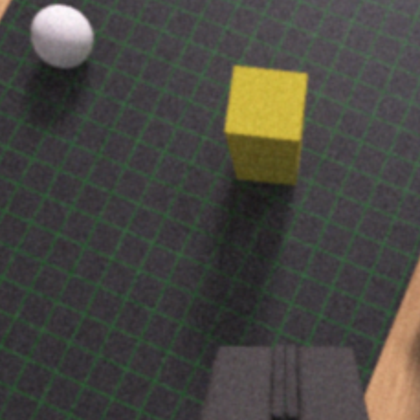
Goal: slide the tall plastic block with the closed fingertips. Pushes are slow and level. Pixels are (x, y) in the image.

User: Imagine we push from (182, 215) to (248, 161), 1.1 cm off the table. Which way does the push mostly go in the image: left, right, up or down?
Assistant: right

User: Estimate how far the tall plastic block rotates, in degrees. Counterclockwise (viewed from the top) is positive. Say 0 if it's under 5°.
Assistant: 0
